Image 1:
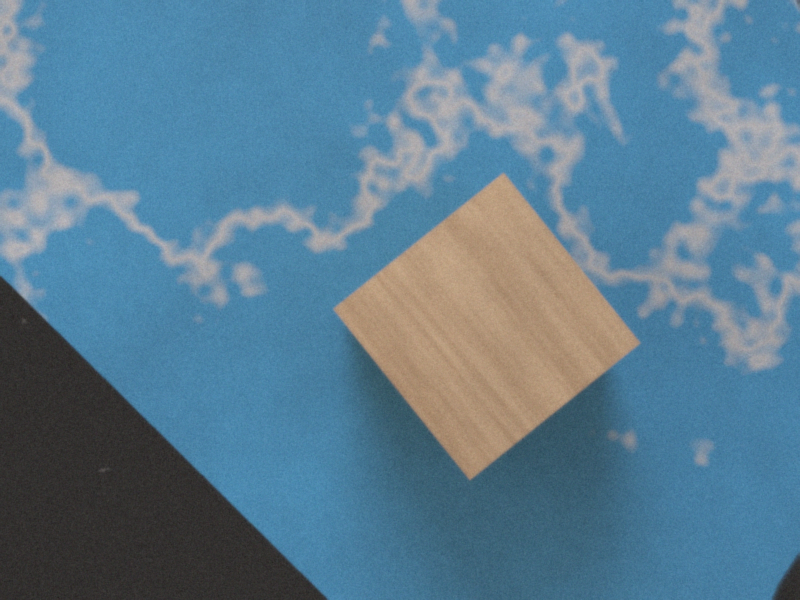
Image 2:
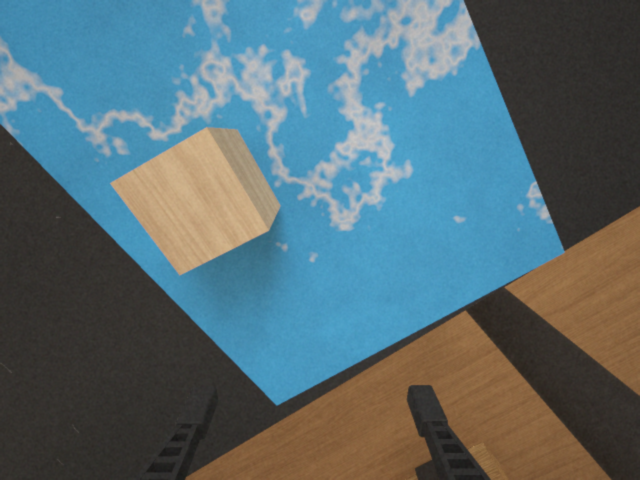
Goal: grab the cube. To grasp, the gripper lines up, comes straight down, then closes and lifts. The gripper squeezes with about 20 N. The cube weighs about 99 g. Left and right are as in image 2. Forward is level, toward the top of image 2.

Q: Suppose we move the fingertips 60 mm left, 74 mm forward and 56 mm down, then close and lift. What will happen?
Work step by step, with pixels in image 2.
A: Open fingertips: (120, 199) and (278, 201)
Their height above the table: 43 mm
Way in: clear.
The fingers overlap it by 12 mm from their tips.
Width at the pads: 65 mm
Once gripped, the pads press on it about 25° from head-on.
Weight: about 99 g
Center of mass: (210, 196), 1 mm horizontally from the middle of where it's gripped
The pads can hold that.
Answer: It's held firmly, and lifts cleanly.
